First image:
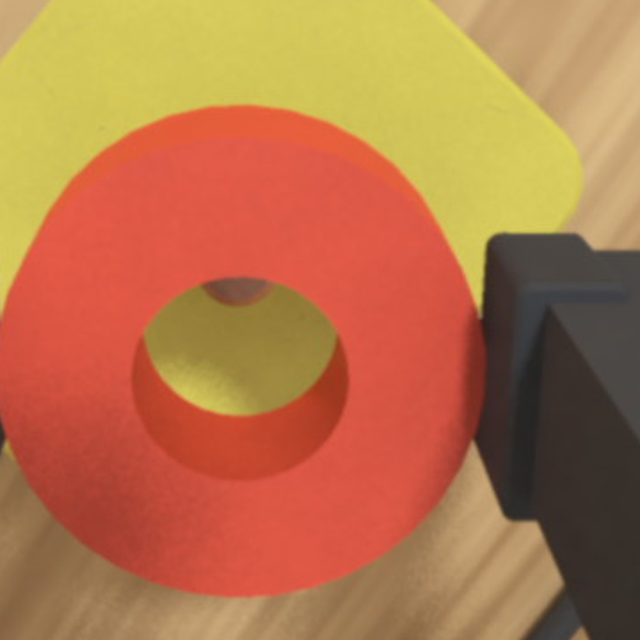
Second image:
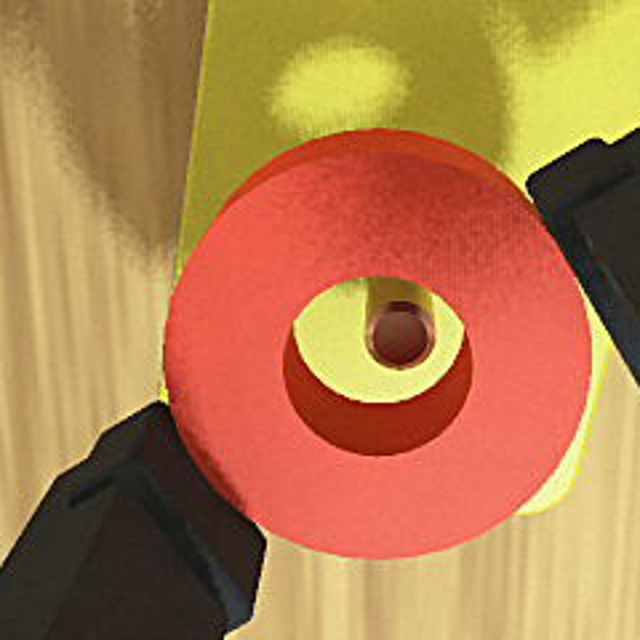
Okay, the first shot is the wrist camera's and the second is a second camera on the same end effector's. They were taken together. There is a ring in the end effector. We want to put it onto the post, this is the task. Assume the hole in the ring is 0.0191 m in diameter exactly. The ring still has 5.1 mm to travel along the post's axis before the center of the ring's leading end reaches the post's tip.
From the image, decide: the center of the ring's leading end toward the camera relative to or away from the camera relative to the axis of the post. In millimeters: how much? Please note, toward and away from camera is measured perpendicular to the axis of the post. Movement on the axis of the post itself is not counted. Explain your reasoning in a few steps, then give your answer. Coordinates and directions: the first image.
The first image: leading end at x=240, y=324, post at x=237, y=269
The second image: leading end at x=379, y=323, post at x=400, y=338
Let g be the gap along the axis, d the offset away from the first image's camera, and s the offset to the right in the first image
s ≈ 0.3 mm
In the first image it looks 5.4 mm out along the axis: 0.27 g + 0.96 d = 5.4
In the second image it looks -1.8 mm out along the axis: 0.3 g - 0.82 d + 0.48 s = -1.8
Solving: g = 5.0 mm, d = 4.2 mm
Final answer: 4.2 mm away
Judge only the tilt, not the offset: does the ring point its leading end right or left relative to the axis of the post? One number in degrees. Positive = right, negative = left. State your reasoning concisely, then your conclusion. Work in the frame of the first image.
Leading end at x=240, y=324
10 mm back along its center line: x=240, y=359
If it were straight, that would be at x=240, y=359
The difference has a component of 0.1 px left
At about 10.96 px/mm, that's 0.1 / 10.96 = 0.0 mm
Its tail end leans asin(0.0 / 10) = 0° that way
Final answer: 0
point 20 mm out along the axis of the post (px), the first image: x=237, y=332
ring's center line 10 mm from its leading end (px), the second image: x=378, y=350
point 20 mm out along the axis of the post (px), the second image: x=401, y=397
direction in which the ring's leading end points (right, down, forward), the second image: [-0.01, -0.37, 0.93]
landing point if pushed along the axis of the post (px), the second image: x=379, y=310
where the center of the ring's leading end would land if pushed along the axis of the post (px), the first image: x=240, y=309
